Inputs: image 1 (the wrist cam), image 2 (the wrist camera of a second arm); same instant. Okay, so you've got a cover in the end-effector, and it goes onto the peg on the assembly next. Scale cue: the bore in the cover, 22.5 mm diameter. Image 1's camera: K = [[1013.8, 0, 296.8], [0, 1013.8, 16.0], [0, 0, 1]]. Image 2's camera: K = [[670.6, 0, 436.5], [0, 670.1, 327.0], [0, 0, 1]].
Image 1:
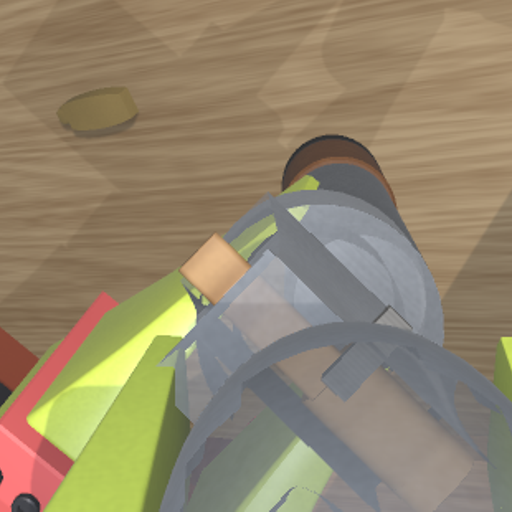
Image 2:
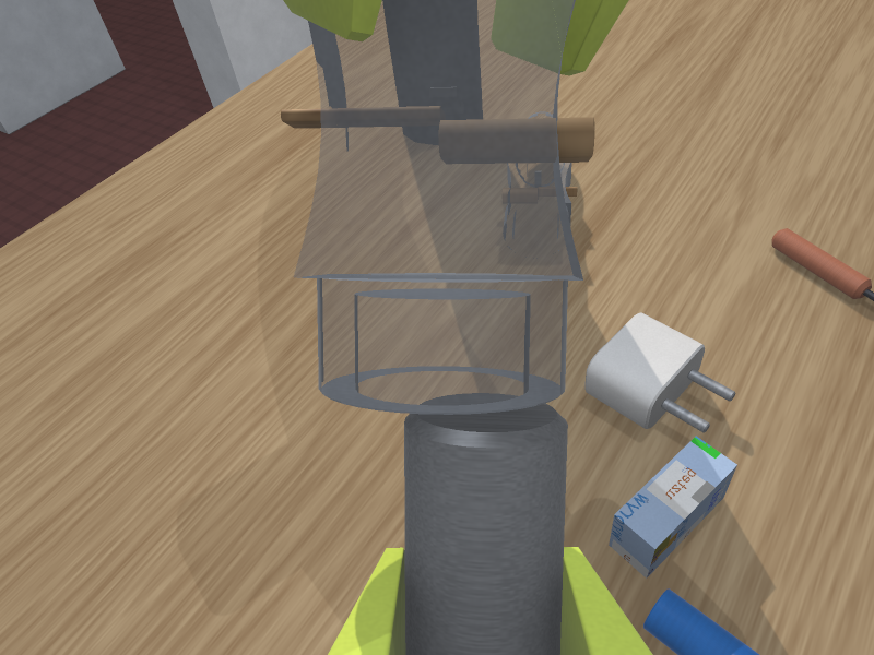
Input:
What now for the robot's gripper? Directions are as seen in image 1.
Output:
Shift the cover 6.4 mm right and 2.2 mm away from the camera. Then push it straight on.
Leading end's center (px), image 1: x=314, y=301
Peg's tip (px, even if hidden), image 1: x=359, y=301
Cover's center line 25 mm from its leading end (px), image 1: x=325, y=354
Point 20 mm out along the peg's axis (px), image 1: x=370, y=346
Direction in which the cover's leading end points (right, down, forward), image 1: [-0.03, 0.03, 1.00]
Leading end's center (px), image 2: x=441, y=386
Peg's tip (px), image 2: x=485, y=410
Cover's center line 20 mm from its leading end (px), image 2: x=442, y=231
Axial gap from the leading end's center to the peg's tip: 4.2 mm
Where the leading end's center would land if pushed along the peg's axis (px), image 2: x=441, y=417
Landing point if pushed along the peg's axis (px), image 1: x=314, y=293
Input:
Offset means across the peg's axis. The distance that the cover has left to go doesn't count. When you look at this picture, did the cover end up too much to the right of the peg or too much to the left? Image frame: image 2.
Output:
left
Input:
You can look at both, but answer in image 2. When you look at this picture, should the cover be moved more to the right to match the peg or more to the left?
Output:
right
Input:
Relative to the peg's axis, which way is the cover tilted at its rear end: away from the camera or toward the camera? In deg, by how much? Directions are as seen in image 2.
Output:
3 degrees away
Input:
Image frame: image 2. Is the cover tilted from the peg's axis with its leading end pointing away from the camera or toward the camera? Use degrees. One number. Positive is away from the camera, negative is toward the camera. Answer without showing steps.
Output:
-3
